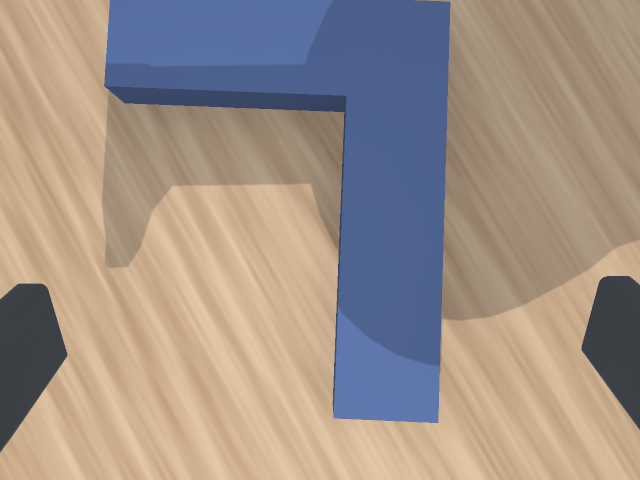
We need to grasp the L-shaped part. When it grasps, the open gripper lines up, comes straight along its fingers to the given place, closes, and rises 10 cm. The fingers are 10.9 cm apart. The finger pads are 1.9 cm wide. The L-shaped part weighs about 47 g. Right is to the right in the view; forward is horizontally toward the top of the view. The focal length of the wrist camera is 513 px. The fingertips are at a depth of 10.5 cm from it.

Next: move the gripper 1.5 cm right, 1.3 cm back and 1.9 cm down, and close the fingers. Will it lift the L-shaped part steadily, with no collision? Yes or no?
Yes
